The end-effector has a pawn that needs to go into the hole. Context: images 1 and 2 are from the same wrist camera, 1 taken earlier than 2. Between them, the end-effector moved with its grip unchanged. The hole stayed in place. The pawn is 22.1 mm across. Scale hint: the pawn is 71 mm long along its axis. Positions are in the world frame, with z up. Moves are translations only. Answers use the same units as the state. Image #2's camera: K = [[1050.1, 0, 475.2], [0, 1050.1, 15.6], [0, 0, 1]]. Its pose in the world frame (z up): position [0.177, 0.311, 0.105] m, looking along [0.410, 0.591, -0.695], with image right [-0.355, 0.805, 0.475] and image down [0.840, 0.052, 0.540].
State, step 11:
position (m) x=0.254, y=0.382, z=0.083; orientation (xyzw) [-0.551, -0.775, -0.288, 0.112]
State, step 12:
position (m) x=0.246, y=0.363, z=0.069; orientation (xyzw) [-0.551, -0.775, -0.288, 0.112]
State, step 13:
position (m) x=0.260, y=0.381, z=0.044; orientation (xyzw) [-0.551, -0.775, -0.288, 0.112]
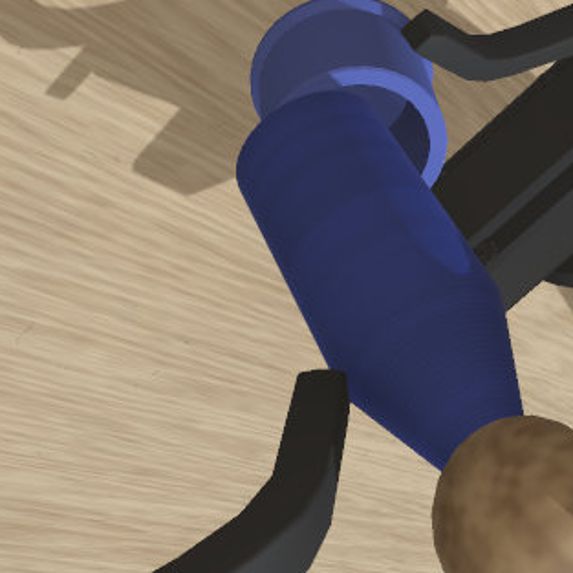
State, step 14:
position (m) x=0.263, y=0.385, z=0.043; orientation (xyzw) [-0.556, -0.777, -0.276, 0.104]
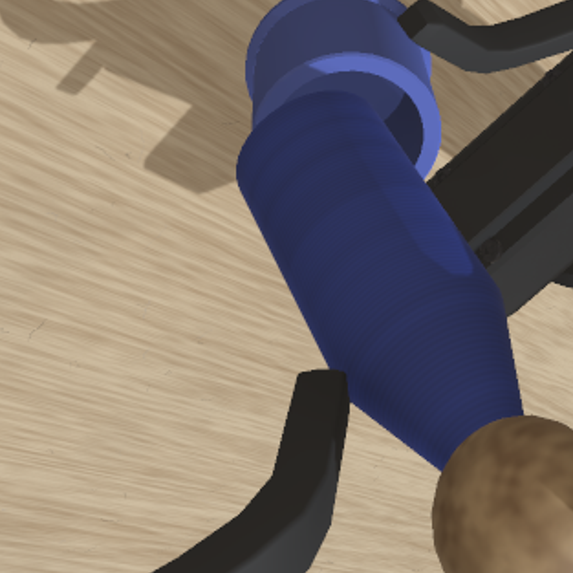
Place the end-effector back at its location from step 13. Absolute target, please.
x=0.260, y=0.381, z=0.044
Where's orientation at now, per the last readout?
[-0.556, -0.777, -0.276, 0.104]
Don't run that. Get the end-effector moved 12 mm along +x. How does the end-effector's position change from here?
x=0.012, y=0.000, z=0.000
